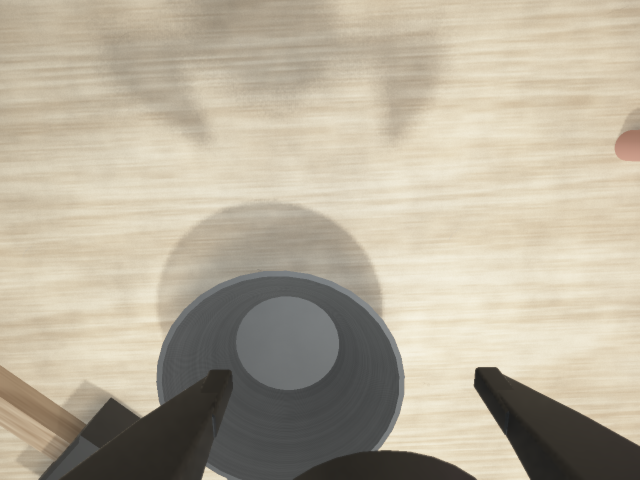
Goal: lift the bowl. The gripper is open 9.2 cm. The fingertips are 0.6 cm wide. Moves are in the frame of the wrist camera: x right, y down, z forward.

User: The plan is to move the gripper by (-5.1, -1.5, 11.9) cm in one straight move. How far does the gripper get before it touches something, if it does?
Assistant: About 9.7 cm

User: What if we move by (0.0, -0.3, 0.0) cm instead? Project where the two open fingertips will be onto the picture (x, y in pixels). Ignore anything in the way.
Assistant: (232, 370) and (473, 368)

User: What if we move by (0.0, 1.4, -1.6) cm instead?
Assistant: (222, 436) and (492, 434)
